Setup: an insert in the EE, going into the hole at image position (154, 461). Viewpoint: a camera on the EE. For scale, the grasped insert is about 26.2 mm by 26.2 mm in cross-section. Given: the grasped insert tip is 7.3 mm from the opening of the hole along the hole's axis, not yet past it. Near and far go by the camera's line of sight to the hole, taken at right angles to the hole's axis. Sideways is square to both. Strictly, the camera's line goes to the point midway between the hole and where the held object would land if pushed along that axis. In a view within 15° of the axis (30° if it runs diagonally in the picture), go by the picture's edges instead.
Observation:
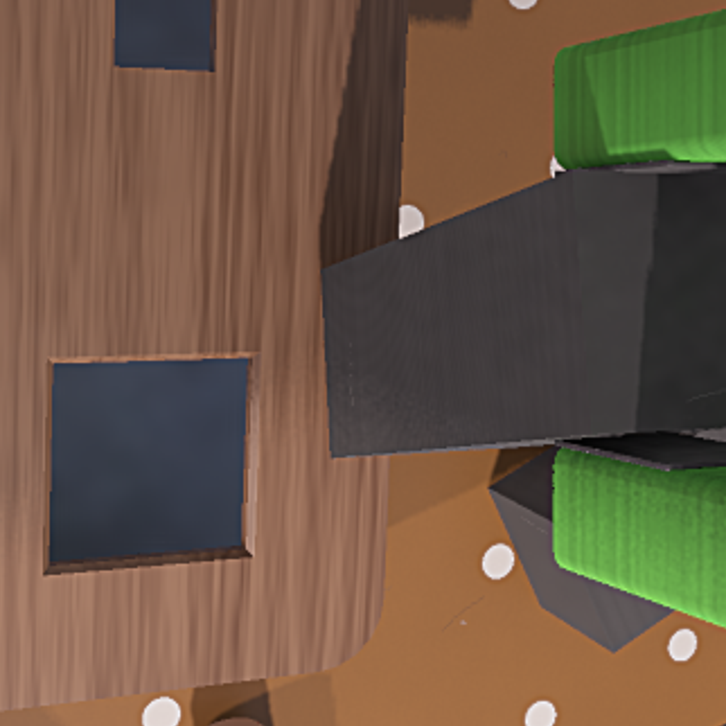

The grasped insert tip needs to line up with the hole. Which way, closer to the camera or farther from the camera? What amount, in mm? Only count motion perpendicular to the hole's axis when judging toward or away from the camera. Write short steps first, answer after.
Tip at (412, 360), hole at (154, 461)
Gap along the axis ≈ 7.3 mm
Pushed straight in, it lands at (392, 352)
Its miss has a component of 148.4 px farther from the camera
Scale that way ≈ 6.54 px/mm
Offset = 148.4 / 6.54 = 22.7 mm
So: closer, 22.7 mm

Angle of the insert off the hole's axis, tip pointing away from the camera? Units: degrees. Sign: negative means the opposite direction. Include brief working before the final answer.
Tip at (412, 360)
50 mm back along its center line: (582, 323)
If it were straight, that would be at (586, 432)
The difference has a component of 50.7 px closer to the camera
At about 7.52 px/mm, that's 50.7 / 7.52 = 6.7 mm
Its tail end leans asin(6.7 / 50) = 8° that way, so its tip points farther from the camera
So: 8

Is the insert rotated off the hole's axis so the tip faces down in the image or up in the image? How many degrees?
down, 12°

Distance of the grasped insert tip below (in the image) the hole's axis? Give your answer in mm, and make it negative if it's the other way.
-30.0

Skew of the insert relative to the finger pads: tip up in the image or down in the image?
down
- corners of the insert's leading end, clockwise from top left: (320, 269), (489, 269), (500, 448), (330, 458)
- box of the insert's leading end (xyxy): [320, 269, 500, 458]
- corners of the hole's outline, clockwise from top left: (54, 364), (254, 358), (248, 551), (50, 568)
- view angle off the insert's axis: 23°
